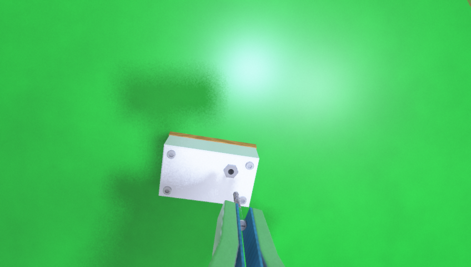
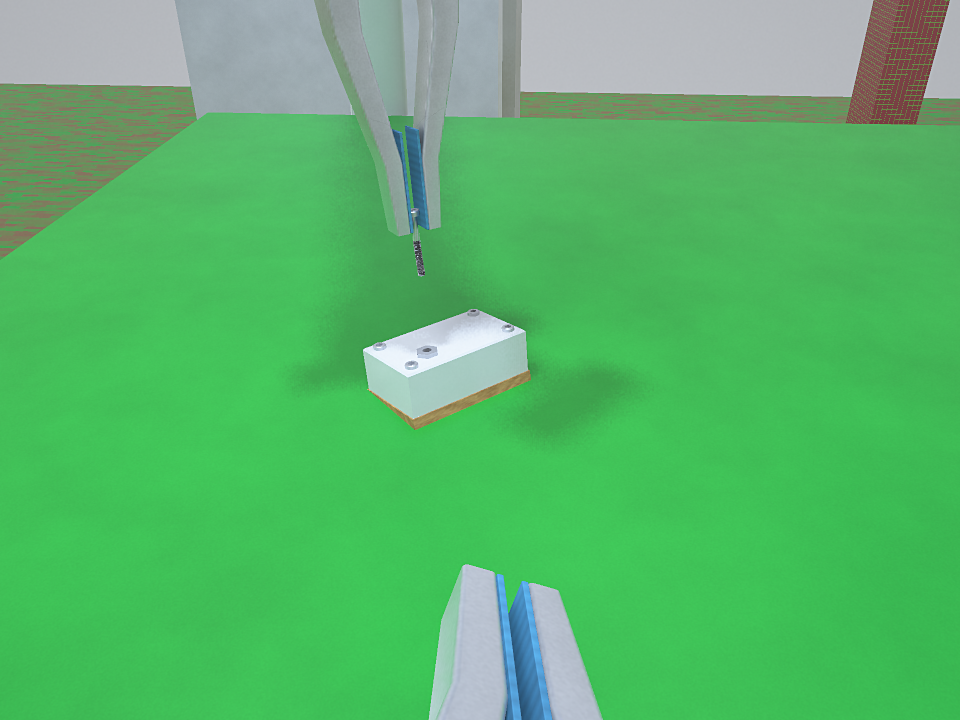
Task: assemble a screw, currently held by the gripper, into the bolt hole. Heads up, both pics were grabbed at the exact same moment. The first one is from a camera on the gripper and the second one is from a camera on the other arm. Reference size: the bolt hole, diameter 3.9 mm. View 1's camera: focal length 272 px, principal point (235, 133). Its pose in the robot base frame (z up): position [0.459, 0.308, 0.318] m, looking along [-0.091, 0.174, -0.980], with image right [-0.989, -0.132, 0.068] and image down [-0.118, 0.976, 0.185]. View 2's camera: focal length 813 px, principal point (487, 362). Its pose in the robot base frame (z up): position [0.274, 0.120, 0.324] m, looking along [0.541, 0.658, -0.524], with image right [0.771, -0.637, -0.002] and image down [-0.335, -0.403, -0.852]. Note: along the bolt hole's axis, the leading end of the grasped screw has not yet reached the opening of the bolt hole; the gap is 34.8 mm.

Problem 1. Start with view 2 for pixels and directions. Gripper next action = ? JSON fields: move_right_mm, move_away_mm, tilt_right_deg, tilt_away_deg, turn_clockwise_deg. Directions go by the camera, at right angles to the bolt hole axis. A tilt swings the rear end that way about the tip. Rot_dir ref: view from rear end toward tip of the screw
{"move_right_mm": -1.4, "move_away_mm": 3.8, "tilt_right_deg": 2, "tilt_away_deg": 1, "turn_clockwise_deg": 0}
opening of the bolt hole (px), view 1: (231, 171)
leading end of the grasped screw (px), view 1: (235, 193)
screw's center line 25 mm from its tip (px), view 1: (240, 223)
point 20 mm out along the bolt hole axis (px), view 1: (232, 186)
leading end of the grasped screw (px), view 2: (421, 275)
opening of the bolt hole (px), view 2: (427, 350)
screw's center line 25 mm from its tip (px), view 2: (412, 214)
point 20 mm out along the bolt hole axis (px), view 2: (421, 306)
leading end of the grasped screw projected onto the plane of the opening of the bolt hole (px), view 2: (430, 353)
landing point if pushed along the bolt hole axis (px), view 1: (233, 166)
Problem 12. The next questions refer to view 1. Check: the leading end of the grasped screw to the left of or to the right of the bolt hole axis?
right
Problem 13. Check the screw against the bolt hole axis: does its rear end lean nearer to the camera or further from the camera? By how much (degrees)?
further, 1 deg
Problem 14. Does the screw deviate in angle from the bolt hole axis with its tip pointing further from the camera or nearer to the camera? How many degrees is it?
nearer, 1 deg
